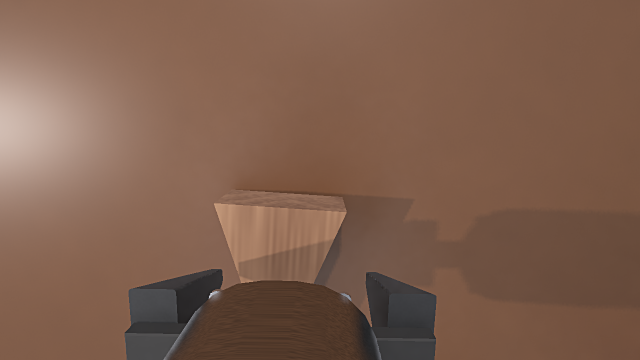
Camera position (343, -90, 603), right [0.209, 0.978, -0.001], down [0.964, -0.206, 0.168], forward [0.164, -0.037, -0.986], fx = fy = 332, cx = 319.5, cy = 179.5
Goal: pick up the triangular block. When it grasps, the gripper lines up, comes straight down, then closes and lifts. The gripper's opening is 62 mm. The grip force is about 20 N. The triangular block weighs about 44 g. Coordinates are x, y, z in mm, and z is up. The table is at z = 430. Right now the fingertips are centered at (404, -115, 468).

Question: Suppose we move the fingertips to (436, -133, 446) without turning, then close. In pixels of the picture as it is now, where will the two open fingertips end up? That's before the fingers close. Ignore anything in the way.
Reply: (217, 318) and (338, 320)

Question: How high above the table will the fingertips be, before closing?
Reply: 16 mm

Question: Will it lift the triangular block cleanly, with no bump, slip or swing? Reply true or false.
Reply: true

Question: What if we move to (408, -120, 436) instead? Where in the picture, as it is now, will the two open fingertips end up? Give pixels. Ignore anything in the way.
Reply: (233, 256) and (350, 258)

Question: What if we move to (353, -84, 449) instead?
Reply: (271, 141) and (406, 144)

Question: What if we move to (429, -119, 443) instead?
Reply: (240, 299) and (360, 301)

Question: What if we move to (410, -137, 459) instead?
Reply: (186, 285) and (319, 288)

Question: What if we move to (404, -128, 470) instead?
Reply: (193, 283) and (337, 285)
